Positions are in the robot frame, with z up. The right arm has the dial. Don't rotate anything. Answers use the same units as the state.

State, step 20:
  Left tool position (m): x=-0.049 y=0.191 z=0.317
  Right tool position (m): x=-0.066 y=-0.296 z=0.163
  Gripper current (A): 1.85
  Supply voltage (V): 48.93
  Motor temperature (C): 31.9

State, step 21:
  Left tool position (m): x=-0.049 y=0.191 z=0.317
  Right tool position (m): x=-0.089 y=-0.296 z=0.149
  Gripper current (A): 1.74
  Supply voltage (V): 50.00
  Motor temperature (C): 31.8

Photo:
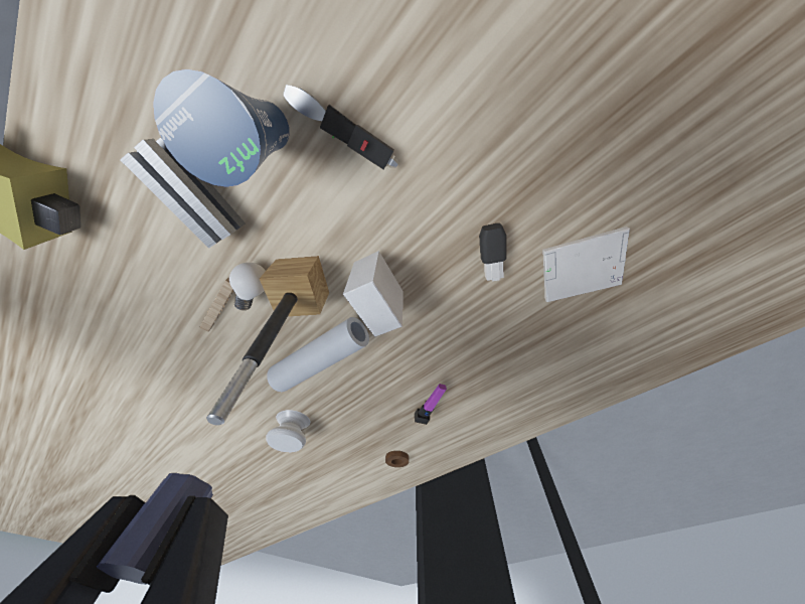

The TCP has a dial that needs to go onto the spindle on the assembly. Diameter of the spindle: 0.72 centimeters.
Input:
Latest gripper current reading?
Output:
1.74 A

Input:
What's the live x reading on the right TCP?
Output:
-0.089 m

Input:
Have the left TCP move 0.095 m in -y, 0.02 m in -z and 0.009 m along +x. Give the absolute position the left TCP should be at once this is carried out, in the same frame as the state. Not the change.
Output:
x=-0.040 y=0.096 z=0.297

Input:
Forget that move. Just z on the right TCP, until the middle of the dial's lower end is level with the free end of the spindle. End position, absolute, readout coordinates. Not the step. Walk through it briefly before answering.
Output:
Now at x=-0.089 y=-0.296 z=0.149
Move by x=0.000 y=0.000 z=-0.024
x: -0.089 + 0.000 = -0.089
y: -0.296 + 0.000 = -0.296
z: 0.149 - 0.024 = 0.125
So: x=-0.089 y=-0.296 z=0.125
